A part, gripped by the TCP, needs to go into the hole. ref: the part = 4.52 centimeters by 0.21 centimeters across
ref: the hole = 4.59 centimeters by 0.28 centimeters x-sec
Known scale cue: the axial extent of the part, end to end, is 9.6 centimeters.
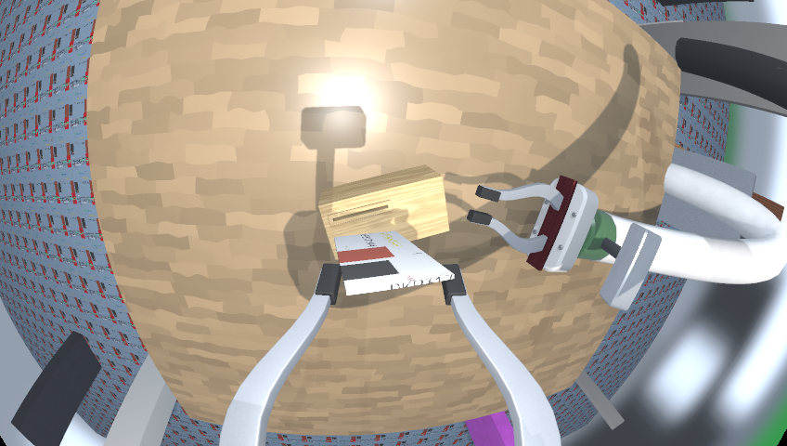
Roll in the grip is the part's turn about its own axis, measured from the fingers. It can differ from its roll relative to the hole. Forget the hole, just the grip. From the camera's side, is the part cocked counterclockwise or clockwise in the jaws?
counterclockwise
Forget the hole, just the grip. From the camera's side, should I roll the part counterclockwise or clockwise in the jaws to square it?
clockwise
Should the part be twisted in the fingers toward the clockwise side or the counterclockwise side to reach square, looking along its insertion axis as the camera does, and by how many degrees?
the clockwise side, 3.4 degrees
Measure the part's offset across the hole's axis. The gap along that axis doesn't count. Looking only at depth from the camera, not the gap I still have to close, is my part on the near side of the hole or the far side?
It's on the far side.
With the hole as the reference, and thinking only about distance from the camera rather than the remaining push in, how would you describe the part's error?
Further from the camera than the target
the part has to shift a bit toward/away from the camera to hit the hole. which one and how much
toward, 7.2 mm
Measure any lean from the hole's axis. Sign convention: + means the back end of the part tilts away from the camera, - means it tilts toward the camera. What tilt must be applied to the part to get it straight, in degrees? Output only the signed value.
+11.4
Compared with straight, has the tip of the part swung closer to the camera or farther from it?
farther
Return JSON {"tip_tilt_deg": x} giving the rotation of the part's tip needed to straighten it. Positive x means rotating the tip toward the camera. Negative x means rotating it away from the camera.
{"tip_tilt_deg": 11.4}
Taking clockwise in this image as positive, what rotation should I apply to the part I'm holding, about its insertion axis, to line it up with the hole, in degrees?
-10.9°
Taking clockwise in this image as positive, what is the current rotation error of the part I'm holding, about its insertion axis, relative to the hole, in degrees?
+10.9°
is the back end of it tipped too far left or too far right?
right
